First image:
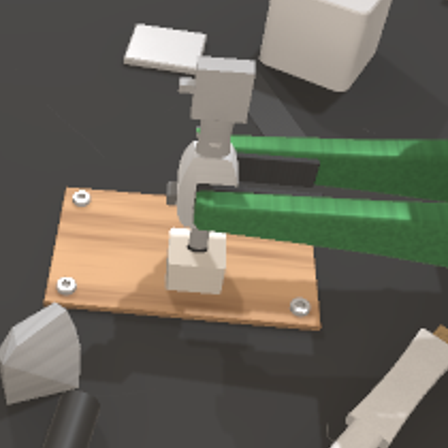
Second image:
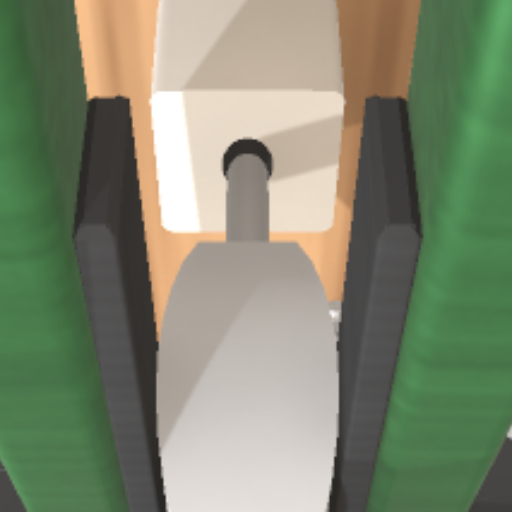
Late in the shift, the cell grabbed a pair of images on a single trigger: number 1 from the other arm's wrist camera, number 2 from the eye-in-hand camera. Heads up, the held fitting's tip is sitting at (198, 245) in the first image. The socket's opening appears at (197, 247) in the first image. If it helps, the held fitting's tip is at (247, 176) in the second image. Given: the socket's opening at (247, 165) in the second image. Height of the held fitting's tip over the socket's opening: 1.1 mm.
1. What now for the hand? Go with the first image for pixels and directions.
It's lined up and straight, so slide it straight in.

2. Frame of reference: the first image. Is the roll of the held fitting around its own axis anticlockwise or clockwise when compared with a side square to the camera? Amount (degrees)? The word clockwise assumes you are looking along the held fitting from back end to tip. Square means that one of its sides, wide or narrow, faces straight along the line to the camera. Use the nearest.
Unclear from this view: somewhere between 4° clockwise and 32° anticlockwise. A closer look or another angle would help.

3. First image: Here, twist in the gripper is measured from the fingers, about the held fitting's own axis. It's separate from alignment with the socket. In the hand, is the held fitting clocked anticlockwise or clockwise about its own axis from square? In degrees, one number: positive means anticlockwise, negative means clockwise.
0
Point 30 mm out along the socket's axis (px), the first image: (210, 167)
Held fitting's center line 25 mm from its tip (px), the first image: (208, 178)
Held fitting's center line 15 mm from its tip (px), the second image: (247, 341)
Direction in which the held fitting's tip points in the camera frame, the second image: [0.00, -0.92, 0.40]
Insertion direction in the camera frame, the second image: [0.00, -0.92, 0.40]
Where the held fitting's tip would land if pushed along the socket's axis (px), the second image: (247, 165)
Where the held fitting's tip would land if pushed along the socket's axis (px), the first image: (197, 247)

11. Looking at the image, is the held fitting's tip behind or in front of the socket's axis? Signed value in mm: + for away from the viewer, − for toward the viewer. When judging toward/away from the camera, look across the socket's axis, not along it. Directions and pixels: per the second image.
0
